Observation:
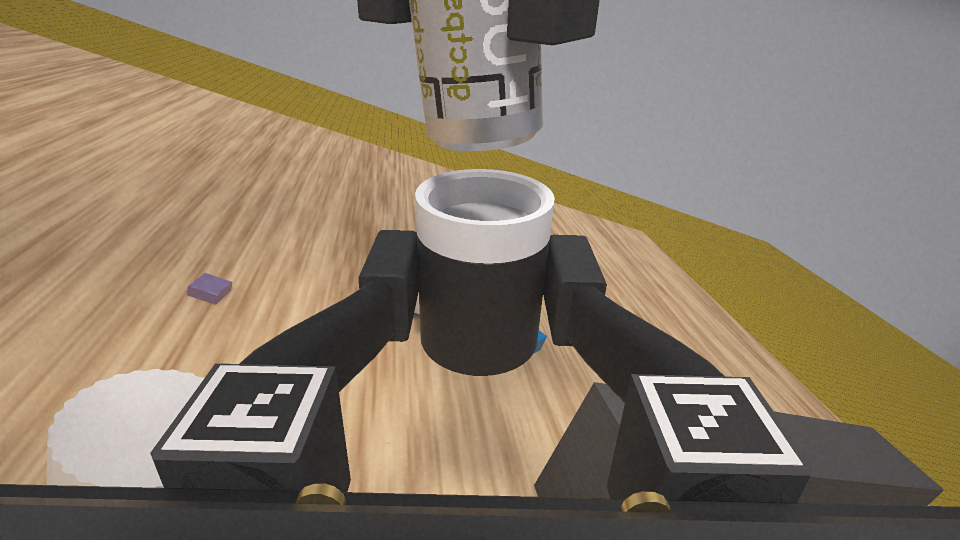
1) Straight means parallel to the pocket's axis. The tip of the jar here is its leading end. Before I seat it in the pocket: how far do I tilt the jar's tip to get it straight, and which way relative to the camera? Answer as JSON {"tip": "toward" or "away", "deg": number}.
{"tip": "away", "deg": 4}

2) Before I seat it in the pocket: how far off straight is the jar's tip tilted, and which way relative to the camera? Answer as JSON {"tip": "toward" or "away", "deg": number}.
{"tip": "toward", "deg": 4}

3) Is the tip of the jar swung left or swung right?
It's swung right.

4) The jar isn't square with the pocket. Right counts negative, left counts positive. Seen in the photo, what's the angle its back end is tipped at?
7°

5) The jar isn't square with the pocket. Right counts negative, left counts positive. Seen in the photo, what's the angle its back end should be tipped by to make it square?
-7°
